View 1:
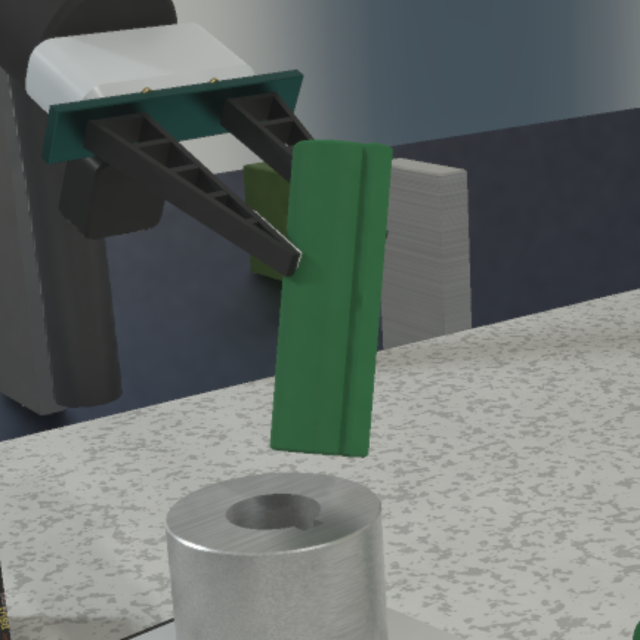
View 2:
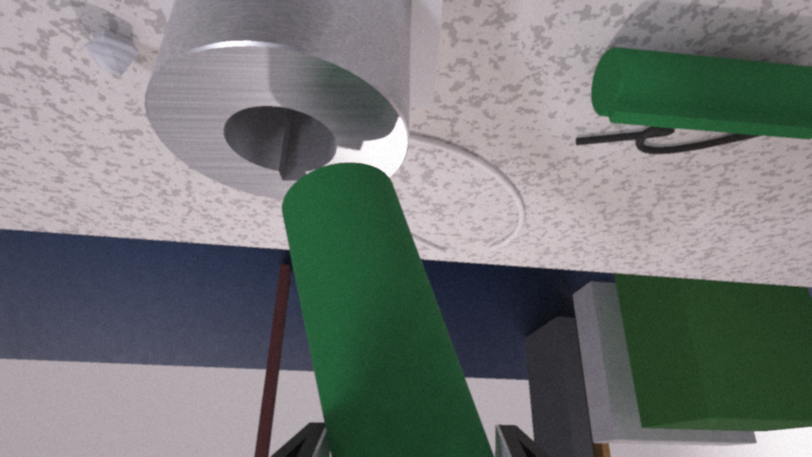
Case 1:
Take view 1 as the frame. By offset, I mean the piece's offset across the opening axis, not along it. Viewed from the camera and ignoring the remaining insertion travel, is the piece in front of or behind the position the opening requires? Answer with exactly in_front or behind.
behind
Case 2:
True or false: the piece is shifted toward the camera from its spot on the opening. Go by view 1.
False
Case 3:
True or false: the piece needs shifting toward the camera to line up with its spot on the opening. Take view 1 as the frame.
True
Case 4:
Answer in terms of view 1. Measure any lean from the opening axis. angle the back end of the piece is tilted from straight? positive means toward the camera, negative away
-17.7°
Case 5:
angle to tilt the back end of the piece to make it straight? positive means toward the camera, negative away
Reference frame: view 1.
+17.7°
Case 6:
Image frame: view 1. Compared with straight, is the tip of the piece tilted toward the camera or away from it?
The tip is tilted 17.7° toward the camera.
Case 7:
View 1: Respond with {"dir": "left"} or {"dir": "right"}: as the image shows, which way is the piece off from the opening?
{"dir": "right"}
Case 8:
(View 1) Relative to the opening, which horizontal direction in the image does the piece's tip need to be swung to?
Right
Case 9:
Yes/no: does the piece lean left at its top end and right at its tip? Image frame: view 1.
no
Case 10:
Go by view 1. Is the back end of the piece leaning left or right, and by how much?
Right, 8.5°
